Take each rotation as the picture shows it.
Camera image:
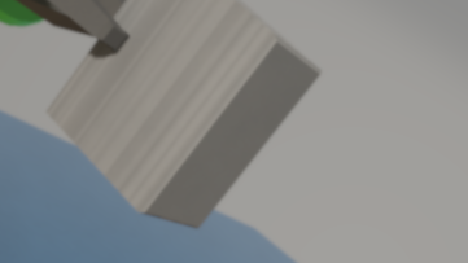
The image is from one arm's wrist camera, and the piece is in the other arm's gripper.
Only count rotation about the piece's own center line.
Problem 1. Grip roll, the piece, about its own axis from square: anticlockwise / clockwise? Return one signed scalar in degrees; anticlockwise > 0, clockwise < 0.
+5
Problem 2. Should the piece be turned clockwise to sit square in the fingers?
Yes
